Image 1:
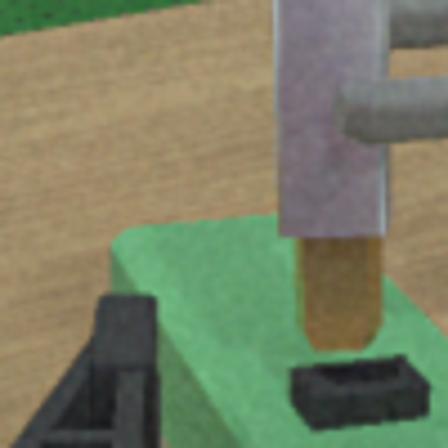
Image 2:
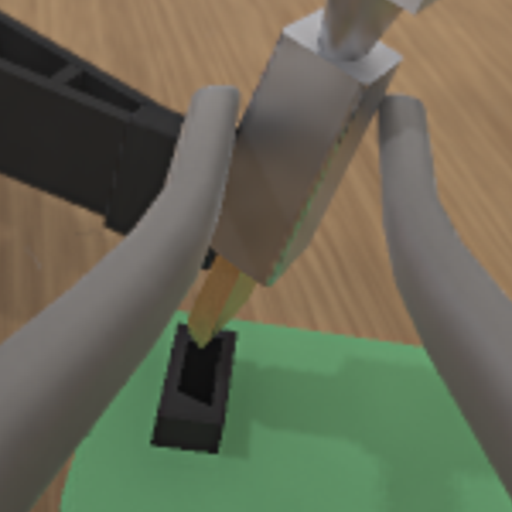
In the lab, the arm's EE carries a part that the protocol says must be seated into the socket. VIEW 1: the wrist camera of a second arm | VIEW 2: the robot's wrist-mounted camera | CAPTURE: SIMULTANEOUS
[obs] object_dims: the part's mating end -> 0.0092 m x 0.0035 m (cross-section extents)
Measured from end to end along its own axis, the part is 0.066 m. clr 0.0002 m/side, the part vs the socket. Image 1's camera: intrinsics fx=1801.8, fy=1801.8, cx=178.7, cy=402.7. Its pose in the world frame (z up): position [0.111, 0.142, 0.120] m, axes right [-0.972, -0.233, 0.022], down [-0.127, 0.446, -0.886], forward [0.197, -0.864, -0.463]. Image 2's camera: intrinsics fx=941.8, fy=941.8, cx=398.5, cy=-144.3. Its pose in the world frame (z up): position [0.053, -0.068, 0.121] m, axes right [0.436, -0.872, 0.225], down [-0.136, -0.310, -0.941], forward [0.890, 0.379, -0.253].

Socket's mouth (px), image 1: [360, 373]
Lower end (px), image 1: [338, 349]
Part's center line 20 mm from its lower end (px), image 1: [334, 157]
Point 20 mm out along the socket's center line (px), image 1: [374, 193]
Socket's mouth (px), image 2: [200, 368]
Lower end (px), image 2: [208, 327]
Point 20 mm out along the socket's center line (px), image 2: [232, 217]
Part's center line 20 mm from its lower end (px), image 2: [276, 186]
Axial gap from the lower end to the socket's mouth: 3 mm
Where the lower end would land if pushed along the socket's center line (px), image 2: [203, 349]
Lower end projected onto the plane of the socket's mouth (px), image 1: [336, 376]

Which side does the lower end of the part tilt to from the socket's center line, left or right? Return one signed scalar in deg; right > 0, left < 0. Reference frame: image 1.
5

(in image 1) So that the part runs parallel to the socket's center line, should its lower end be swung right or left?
Left

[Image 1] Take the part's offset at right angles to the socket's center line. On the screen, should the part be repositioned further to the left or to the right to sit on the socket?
It should be repositioned further to the right.

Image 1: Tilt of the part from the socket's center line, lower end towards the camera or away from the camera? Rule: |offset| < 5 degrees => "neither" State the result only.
Towards

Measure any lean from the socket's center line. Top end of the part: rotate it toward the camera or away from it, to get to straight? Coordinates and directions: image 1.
Toward

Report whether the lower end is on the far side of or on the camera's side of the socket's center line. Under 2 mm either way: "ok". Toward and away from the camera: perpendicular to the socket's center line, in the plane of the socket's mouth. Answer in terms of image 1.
ok

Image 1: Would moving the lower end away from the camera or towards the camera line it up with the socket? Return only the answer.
Away

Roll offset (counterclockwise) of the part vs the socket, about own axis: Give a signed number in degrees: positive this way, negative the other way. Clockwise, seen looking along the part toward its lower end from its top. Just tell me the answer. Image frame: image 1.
-26

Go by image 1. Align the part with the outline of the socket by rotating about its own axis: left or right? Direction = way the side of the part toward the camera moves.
Right
